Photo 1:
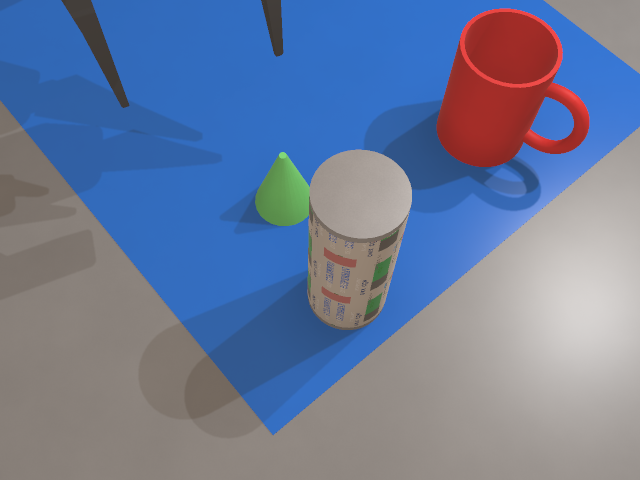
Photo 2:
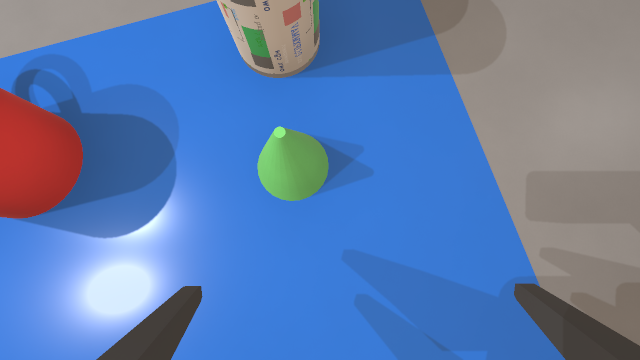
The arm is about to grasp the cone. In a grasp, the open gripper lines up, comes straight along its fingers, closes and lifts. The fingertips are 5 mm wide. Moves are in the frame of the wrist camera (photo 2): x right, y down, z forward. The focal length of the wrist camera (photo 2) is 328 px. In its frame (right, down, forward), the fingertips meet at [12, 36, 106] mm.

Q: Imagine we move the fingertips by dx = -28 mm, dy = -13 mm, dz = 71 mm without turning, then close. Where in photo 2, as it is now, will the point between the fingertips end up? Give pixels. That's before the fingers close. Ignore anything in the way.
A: [291, 221]

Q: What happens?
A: The fingers miss it, and close on air.

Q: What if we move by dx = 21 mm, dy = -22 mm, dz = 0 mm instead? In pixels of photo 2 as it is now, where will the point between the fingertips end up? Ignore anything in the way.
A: [423, 222]

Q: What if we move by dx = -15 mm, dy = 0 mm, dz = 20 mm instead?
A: [311, 272]

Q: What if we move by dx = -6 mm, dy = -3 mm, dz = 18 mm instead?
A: [335, 265]

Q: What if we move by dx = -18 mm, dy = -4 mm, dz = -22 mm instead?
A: [295, 302]
